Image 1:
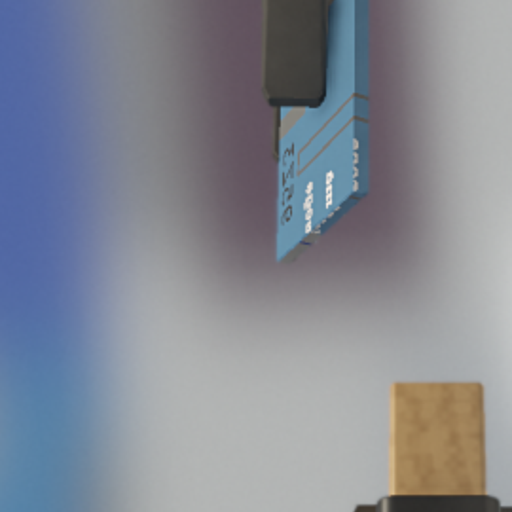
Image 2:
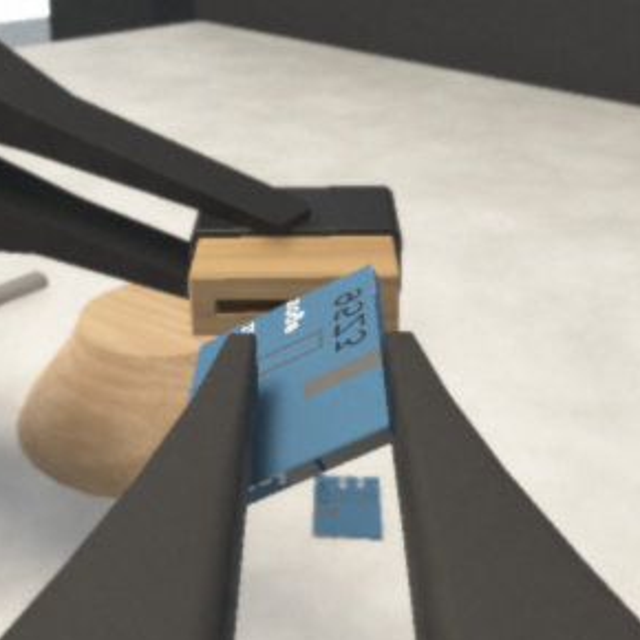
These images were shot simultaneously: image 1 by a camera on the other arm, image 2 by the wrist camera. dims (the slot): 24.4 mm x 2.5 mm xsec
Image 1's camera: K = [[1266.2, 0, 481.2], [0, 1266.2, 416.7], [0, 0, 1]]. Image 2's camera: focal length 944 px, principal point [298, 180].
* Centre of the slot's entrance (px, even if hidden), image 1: [432, 424]
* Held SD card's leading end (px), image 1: [320, 230]
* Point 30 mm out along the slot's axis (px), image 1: [430, 210]
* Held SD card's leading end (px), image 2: [287, 310]
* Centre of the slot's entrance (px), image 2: [294, 306]
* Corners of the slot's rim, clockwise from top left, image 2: [216, 300], [373, 298], [372, 312], [216, 314]
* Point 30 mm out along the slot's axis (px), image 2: [289, 424]
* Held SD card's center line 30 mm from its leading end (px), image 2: [278, 469]
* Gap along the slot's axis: 27.0 mm
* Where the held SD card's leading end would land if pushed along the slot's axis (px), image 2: [292, 221]
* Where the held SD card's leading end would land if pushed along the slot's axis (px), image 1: [316, 424]

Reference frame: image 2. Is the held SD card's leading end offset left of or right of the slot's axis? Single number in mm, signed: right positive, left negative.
-0.9

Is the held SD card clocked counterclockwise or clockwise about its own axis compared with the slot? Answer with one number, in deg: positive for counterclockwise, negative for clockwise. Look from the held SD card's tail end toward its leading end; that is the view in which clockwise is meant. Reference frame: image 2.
27.7

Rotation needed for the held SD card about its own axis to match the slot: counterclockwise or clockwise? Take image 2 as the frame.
Clockwise

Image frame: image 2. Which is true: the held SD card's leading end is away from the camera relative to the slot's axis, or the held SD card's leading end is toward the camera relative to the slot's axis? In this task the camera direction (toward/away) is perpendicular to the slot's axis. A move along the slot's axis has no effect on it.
Toward

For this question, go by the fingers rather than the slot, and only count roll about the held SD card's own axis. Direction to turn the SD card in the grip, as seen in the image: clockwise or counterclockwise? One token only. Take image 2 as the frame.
clockwise
